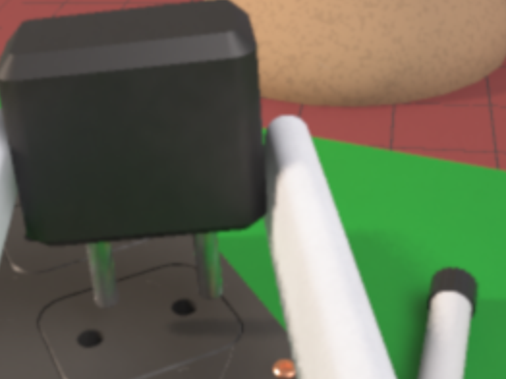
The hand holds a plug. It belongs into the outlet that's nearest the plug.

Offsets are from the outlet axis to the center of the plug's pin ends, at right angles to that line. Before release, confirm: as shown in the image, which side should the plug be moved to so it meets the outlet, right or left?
Left
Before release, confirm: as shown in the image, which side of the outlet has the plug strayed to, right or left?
Right
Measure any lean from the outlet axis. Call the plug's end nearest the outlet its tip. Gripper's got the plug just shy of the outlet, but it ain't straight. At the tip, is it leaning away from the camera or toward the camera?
Toward
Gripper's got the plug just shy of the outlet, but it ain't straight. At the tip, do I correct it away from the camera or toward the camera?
Away
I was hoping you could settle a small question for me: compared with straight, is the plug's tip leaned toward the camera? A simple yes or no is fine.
Yes
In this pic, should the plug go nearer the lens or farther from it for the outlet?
Farther
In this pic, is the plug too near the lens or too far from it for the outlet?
Too near
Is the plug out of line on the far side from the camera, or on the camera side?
On the camera side, 1 mm.
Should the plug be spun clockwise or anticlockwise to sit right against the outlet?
anticlockwise
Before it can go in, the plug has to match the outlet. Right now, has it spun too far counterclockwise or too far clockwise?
clockwise
